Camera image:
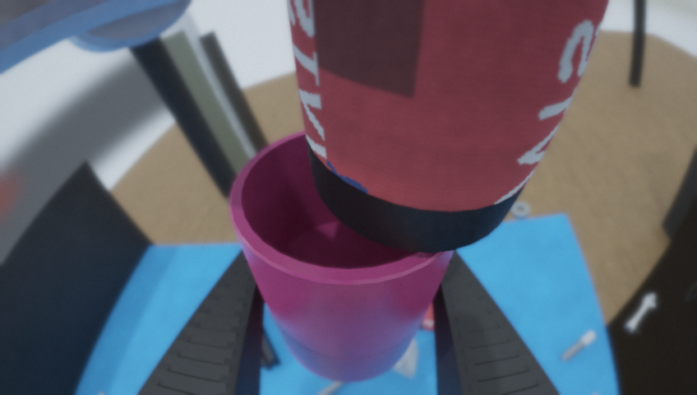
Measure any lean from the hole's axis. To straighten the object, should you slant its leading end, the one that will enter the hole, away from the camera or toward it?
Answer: toward

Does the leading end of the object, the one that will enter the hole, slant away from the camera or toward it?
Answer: away

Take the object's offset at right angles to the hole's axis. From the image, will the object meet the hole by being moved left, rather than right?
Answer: Yes

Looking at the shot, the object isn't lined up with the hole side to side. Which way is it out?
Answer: Right
